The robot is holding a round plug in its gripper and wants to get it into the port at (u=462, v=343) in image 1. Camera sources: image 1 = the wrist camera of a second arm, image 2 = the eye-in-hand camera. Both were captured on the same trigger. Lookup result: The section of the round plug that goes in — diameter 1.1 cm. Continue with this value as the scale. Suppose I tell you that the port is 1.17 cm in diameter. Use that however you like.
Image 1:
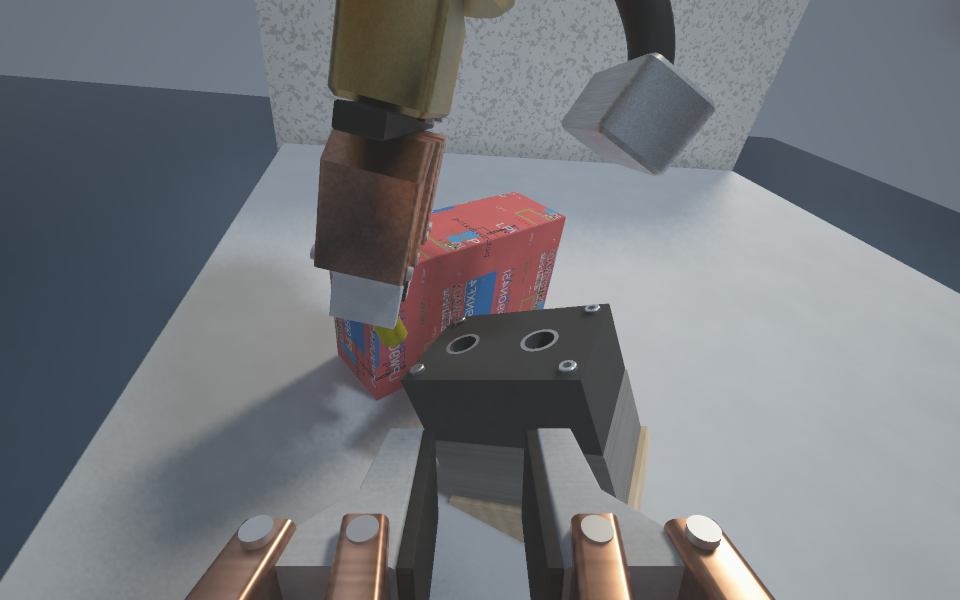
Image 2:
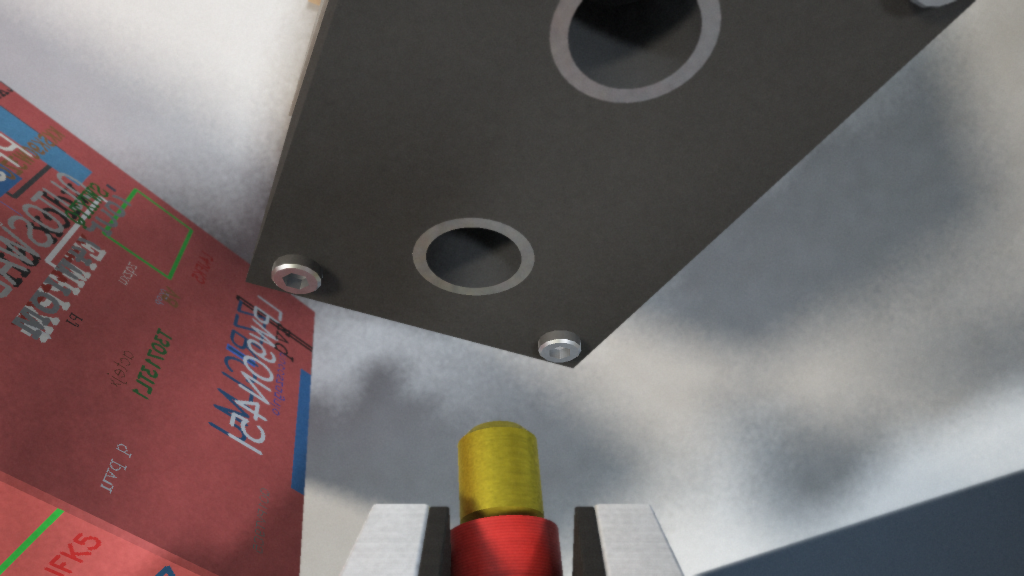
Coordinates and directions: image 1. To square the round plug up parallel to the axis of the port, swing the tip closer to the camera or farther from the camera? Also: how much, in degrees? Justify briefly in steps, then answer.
If it were straight, the round plug would be seen about 67° from end-on
It's seen about 64° from end-on
Its back end leans 67 - 64 = 3° closer to the camera, so its tip points farther from the camera
=> 3 deg closer
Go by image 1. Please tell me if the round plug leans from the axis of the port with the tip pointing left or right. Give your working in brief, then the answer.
Tip at [396, 341]
10 mm back along its center line: [386, 321]
If it were straight, that would be at [387, 320]
The difference has a component of 1.2 px left
At about 2.54 px/mm, that's 1.2 / 2.54 = 0.5 mm
Its back end leans asin(0.5 / 10) = 3° that way, so its tip points right
=> Right
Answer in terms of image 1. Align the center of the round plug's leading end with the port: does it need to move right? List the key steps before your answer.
Tip at [396, 341], port at [462, 343]
Gap along the axis ≈ 11.2 mm
Pushed straight in, it lands at [407, 363]
Its miss has a component of 58.6 px left
Scale that way ≈ 2.4 px/mm
Offset = 58.6 / 2.4 = 24.4 mm
=> Yes
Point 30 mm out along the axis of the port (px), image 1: [437, 280]
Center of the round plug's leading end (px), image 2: [496, 432]
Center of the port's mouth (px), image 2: [473, 258]
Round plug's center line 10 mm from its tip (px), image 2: [501, 502]
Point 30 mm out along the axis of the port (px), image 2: [464, 497]
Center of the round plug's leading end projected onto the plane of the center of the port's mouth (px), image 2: [497, 363]
